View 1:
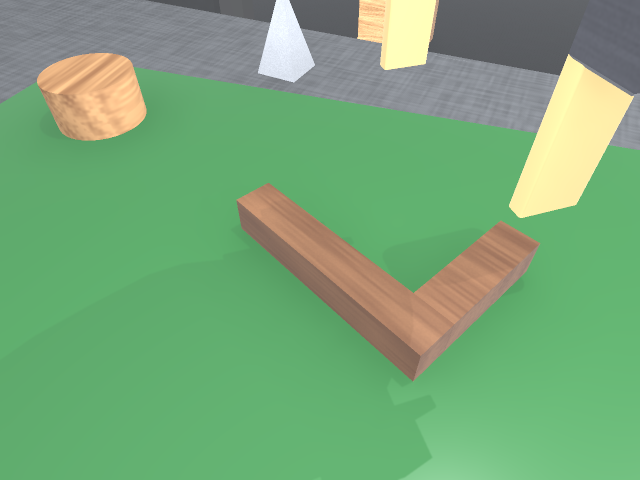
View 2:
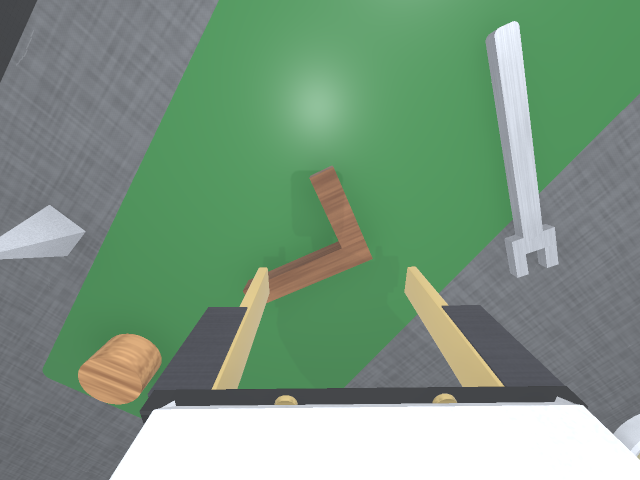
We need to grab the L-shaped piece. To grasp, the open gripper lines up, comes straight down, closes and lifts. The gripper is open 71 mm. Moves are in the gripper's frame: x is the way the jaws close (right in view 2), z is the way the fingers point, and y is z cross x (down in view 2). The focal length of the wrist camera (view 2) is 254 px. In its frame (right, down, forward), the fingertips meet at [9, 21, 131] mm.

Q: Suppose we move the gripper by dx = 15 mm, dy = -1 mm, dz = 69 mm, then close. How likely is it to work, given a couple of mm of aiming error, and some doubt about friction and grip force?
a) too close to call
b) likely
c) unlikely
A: a

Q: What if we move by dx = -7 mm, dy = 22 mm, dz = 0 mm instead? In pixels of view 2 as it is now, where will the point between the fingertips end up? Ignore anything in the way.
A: [323, 315]

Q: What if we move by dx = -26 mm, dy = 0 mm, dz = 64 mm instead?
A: [297, 240]
